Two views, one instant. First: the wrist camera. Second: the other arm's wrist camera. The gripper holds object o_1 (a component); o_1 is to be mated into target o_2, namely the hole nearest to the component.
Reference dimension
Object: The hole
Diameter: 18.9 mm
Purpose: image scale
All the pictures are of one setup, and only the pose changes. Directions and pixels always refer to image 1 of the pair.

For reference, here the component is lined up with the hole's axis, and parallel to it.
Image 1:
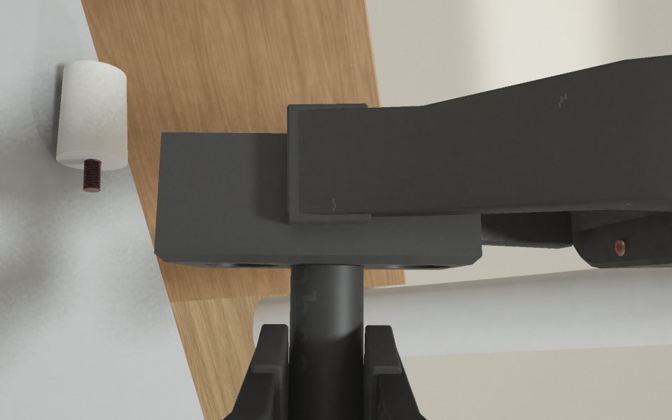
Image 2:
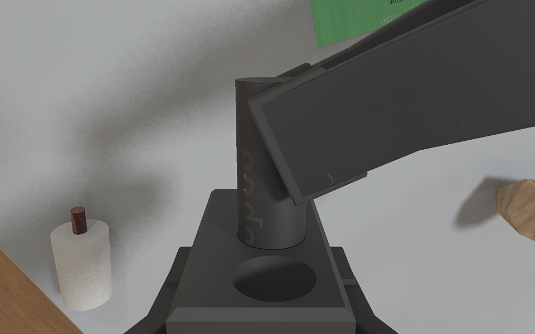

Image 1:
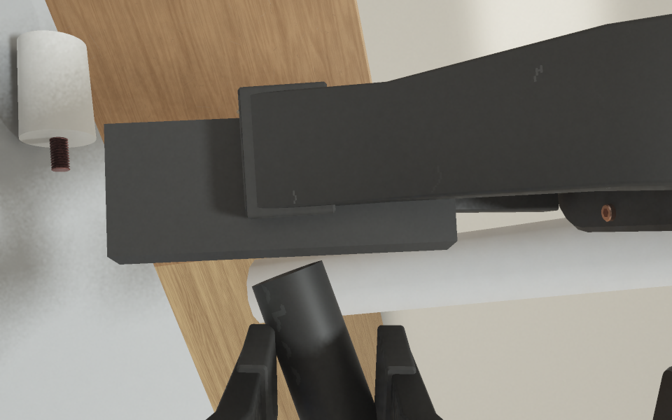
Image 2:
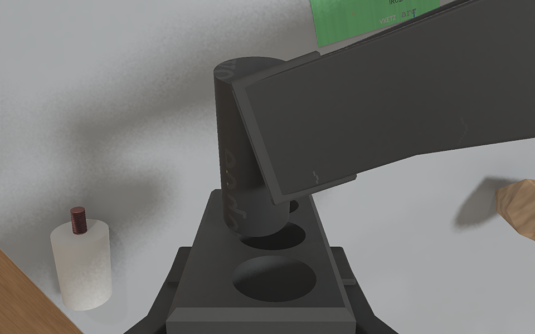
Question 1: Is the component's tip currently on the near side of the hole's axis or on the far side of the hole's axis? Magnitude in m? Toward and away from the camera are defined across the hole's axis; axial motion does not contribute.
0.0044 m to the far side

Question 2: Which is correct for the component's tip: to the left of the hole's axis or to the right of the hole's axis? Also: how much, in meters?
0.0026 m left
